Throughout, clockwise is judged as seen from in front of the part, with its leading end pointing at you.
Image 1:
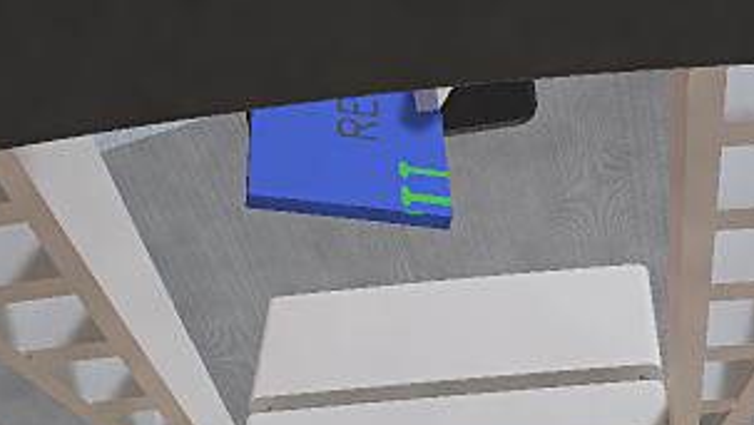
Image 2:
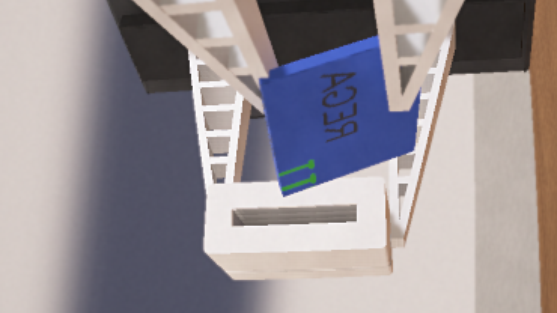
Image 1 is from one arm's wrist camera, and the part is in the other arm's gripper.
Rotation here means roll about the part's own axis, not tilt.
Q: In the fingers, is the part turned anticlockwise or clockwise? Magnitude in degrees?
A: clockwise, 22°
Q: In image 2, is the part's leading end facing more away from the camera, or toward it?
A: away
